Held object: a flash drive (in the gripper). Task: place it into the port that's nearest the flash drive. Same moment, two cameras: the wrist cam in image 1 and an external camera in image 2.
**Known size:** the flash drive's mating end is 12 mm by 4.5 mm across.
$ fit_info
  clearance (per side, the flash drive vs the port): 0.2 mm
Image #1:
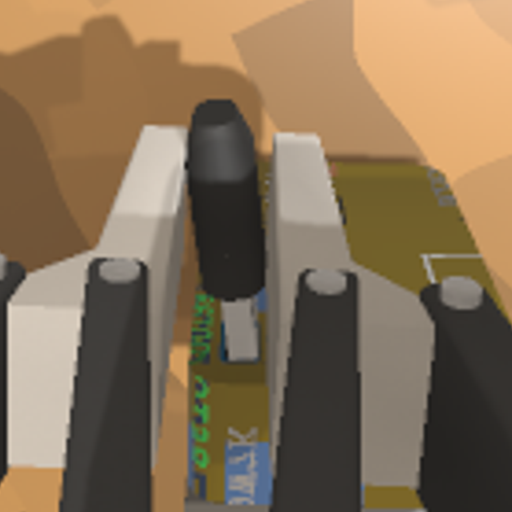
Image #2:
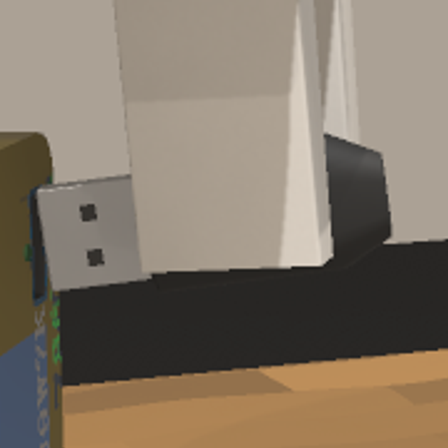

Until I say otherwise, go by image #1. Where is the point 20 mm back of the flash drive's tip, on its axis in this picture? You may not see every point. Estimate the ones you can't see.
(229, 229)
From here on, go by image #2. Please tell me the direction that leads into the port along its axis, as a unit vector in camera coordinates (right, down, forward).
[-1.00, -0.01, 0.10]
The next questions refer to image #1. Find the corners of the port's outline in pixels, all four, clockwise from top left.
(225, 320), (254, 321), (254, 360), (224, 359)
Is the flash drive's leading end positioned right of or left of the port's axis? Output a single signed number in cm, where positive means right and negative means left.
0.1
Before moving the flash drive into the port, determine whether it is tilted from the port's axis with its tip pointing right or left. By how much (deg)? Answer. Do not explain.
7° right
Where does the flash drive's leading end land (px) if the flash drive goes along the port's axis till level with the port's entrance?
(243, 343)
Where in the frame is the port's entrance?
(239, 340)
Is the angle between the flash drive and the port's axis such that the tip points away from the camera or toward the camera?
Away
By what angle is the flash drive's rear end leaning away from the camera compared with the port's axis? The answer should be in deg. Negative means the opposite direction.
-7
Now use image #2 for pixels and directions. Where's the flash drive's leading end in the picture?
(45, 238)
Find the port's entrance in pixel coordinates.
(38, 245)
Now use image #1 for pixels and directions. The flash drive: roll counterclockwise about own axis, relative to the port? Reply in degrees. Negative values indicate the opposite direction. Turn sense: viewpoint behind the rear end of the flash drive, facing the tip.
0
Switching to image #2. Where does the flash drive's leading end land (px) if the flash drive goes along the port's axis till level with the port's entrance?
(36, 238)
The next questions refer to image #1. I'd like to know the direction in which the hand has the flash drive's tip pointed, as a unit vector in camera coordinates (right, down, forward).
[0.11, 0.93, 0.34]
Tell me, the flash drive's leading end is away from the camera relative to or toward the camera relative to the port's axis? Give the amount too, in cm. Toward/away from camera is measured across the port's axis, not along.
0.1 cm toward
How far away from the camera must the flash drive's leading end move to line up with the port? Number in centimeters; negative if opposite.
0.1
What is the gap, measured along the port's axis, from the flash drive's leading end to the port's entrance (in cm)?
0.1
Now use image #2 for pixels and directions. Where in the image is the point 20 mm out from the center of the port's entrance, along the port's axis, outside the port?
(206, 247)
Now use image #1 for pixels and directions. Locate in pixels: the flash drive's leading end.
(243, 337)
